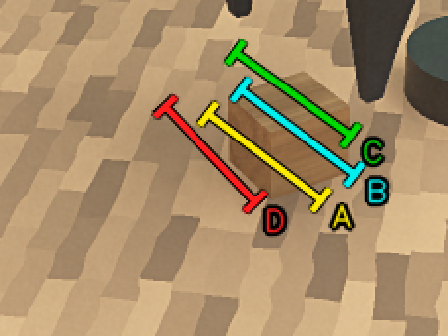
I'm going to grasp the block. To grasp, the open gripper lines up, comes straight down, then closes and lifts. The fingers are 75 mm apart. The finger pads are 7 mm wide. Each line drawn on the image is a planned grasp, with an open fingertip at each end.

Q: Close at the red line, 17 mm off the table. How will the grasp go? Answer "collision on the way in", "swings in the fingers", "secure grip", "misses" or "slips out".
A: misses
